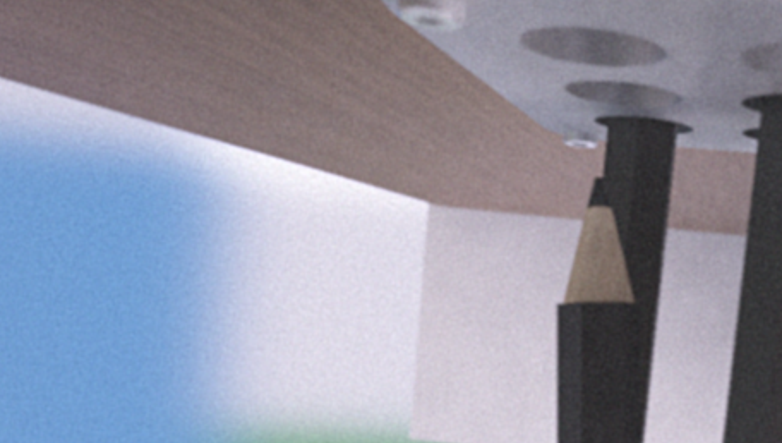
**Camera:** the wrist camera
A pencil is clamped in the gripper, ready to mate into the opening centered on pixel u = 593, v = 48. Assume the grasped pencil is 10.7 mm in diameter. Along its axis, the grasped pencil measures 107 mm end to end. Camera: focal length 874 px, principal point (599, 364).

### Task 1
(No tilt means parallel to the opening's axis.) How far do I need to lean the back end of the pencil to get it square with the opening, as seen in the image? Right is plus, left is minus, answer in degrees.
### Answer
-6°
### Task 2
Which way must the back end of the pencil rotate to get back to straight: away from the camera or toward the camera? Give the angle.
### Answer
Away from the camera, 7°
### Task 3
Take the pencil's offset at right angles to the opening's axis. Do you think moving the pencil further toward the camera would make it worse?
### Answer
No
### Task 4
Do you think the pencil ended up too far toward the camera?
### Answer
No
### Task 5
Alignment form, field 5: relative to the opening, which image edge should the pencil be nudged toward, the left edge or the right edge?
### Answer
Left edge
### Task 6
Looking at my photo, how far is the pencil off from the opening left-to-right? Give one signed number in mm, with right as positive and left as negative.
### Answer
+2 mm
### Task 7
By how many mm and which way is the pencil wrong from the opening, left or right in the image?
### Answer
2 mm right
